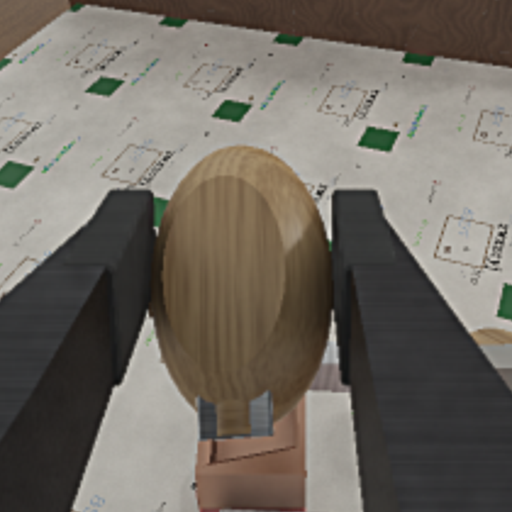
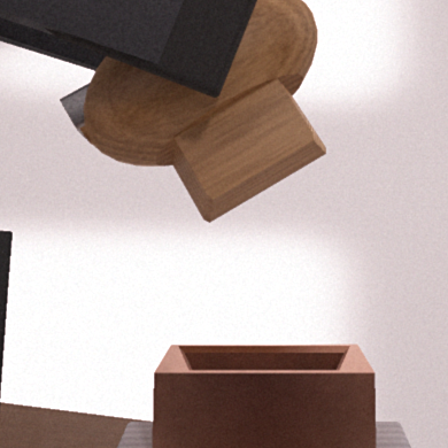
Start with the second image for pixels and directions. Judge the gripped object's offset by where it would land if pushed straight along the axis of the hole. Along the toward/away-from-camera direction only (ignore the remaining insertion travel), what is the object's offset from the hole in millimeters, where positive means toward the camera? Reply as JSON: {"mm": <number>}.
{"mm": 5}
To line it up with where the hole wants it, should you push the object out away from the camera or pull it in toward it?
Push out
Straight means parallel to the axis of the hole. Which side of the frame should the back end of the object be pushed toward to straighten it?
Right
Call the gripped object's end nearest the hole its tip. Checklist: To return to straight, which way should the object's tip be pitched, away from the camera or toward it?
The tip should be pitched 15.3° away from the camera.
